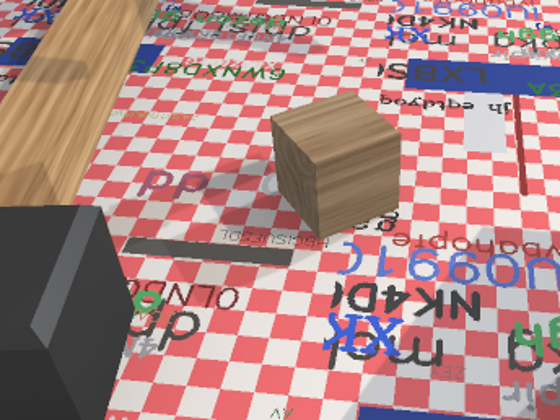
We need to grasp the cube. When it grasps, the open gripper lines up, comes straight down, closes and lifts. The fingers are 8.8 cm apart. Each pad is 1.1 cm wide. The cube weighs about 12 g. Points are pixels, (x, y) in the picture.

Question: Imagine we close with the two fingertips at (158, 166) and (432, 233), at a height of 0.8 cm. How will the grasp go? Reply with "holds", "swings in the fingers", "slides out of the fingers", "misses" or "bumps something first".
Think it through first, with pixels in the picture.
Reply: Way in: clear.
The fingers overlap it by 1.9 cm from their tips.
They meet a corner or a slope.
That's too steep for friction to hold.
Answer: slides out of the fingers
